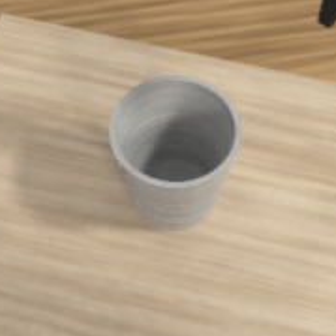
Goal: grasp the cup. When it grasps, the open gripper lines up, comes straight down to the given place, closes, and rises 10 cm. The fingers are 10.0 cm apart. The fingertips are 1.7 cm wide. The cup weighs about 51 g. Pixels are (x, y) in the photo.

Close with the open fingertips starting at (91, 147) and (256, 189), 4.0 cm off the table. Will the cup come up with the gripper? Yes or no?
Yes
